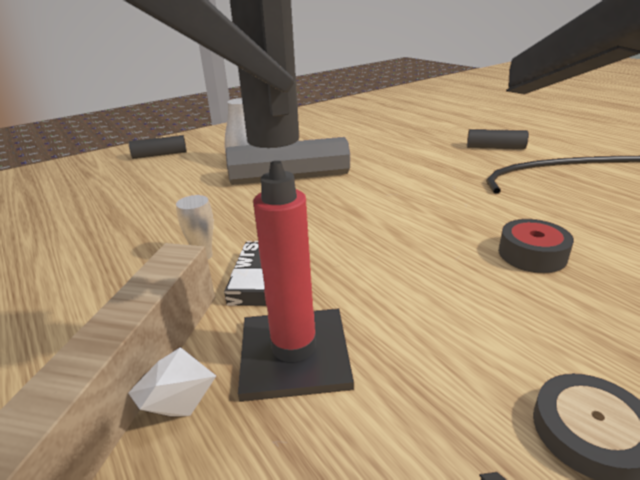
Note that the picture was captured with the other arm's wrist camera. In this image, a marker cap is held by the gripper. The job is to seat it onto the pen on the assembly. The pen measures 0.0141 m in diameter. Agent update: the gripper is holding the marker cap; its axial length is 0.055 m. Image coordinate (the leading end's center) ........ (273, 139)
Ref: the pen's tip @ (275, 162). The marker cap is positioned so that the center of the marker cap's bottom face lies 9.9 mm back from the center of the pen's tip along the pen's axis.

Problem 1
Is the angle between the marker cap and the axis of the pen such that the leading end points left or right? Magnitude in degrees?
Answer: 0 degrees
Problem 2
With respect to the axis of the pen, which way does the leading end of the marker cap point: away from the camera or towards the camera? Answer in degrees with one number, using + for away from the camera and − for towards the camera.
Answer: 0
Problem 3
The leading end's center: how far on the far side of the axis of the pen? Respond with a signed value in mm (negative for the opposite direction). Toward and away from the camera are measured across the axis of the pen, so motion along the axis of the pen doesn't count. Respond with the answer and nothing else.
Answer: -4
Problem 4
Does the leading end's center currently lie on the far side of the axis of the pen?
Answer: No
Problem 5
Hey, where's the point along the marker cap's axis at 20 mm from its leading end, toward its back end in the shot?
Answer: (267, 81)
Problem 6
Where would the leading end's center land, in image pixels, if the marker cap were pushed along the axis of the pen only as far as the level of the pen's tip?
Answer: (275, 165)
